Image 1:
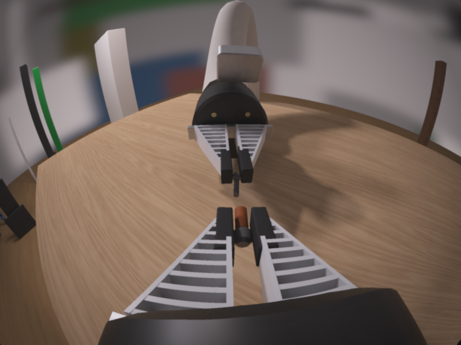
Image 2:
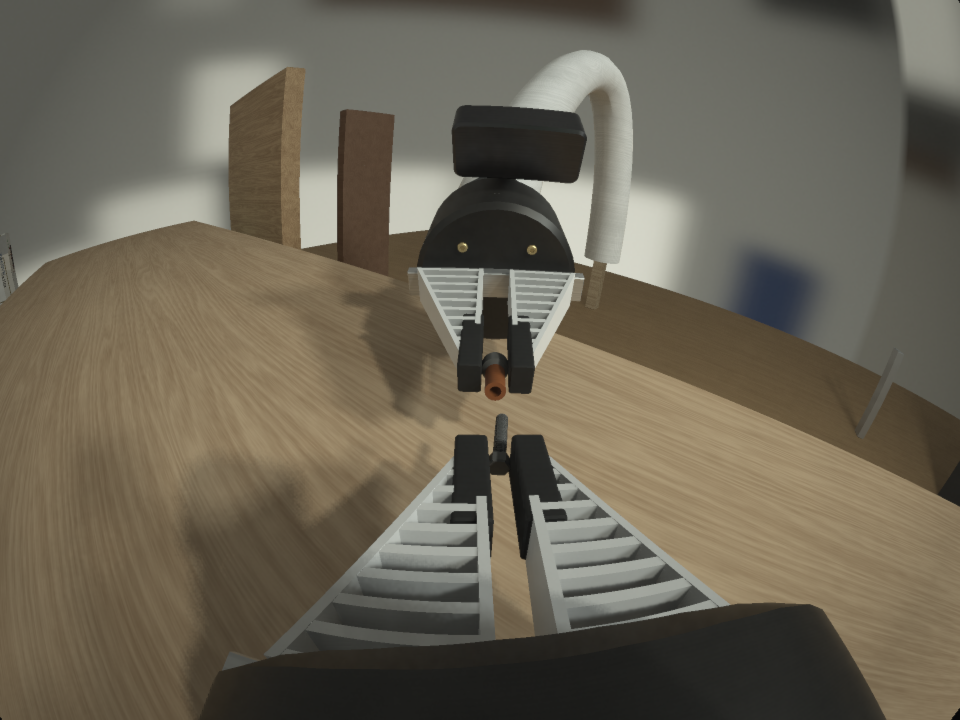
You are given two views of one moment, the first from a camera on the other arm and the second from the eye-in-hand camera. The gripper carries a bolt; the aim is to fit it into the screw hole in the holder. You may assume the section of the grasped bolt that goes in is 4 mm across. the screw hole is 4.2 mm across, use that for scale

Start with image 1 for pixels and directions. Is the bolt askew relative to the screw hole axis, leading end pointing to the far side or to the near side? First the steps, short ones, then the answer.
Leading end at [236, 195]
20 mm back along its center line: [236, 177]
If it were straight, that would be at [235, 176]
The difference has a component of 1.4 px to the far side
At about 1.01 px/mm, that's 1.4 / 1.01 = 1.4 mm
Its back end leans asin(1.4 / 20) = 4° that way, so its leading end points to the near side
Answer: Near side

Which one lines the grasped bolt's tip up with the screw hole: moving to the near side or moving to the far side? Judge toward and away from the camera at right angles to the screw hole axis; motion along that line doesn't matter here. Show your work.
Image 1: leading end at [236, 195], screw hole at [240, 209]
Image 2: leading end at [502, 418], screw hole at [495, 391]
Let g be the gap along the axis, d the offset away from image 1's camera, and s the offset to the right in image 1
s ≈ -2.3 mm
In image 1 it looks 10.0 mm out along the axis: 0.78 g - 0.63 d - 0.01 s = 10.0
In image 2 it looks 8.5 mm out along the axis: 0.5 g + 0.86 d - 0.12 s = 8.5
Solving: g = 14.0 mm, d = 1.4 mm
Answer: Near side

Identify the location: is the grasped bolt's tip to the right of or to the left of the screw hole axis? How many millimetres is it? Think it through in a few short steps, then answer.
Leading end at [236, 195], screw hole at [240, 209]
Gap along the axis ≈ 14.0 mm
Pushed straight in, it lands at [236, 211]
Its miss has a component of 3.8 px left
Scale that way ≈ 1.65 px/mm
Offset = 3.8 / 1.65 = 2.3 mm
Answer: Left, 2.3 mm

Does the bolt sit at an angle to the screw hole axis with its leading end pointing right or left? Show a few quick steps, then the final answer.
Leading end at [236, 195]
20 mm back along its center line: [236, 177]
If it were straight, that would be at [235, 176]
The difference has a component of 1.4 px right
At about 1.33 px/mm, that's 1.4 / 1.33 = 1.1 mm
Its back end leans asin(1.1 / 20) = 3° that way, so its leading end points left
Answer: Left
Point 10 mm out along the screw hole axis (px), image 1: [239, 198]
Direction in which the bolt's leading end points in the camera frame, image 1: [-0.05, 0.56, -0.83]
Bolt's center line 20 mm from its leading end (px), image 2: [498, 462]
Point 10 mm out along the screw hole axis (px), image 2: [495, 407]
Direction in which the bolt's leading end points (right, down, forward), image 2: [0.10, -0.47, 0.88]
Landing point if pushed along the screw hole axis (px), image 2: [501, 395]
